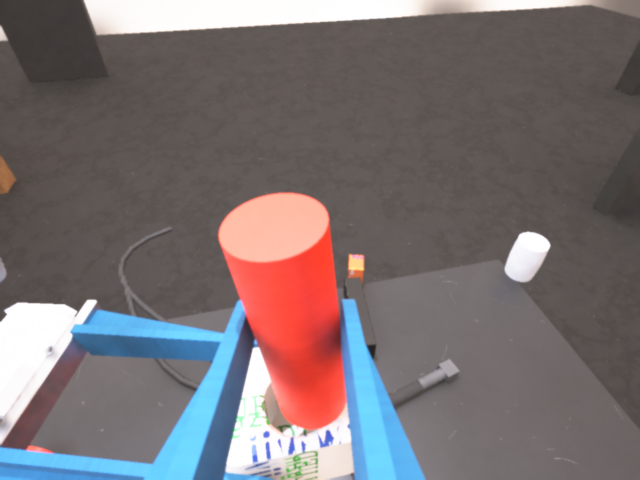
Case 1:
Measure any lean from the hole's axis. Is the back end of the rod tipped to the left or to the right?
left
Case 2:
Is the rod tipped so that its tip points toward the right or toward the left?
Its tip points toward the right.
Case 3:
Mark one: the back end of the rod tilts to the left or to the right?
left
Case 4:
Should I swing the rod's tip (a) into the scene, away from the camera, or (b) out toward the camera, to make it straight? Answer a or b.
a
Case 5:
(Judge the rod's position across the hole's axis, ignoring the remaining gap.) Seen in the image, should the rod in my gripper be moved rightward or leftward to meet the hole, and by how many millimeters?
Leftward, 6.1 mm
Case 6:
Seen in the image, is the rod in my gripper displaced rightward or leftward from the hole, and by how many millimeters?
Rightward, 6.1 mm
